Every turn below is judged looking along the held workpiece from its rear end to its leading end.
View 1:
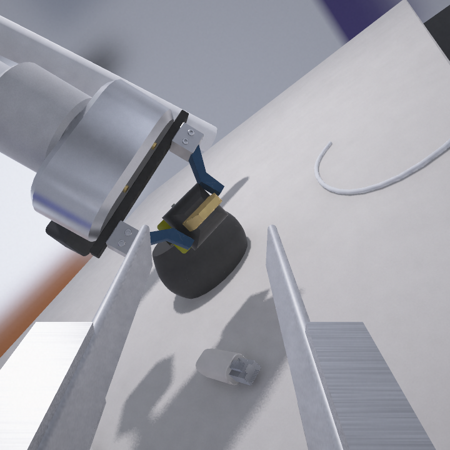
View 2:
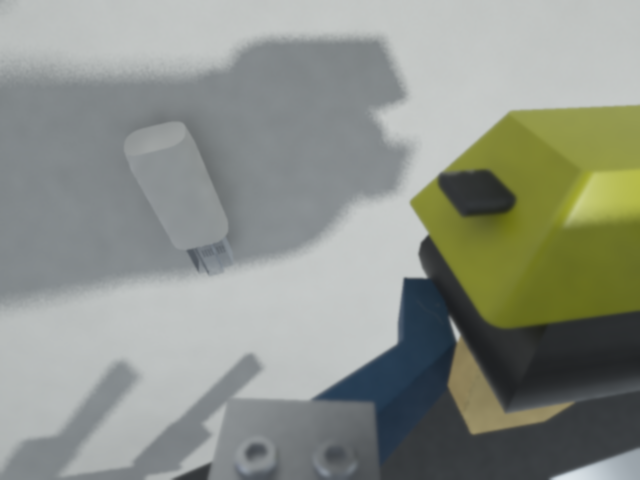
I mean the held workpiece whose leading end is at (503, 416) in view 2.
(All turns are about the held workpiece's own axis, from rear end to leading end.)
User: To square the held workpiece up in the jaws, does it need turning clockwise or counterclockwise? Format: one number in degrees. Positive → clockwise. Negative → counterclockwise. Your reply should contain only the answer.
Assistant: 13.5
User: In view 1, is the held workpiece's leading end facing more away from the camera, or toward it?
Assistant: Toward
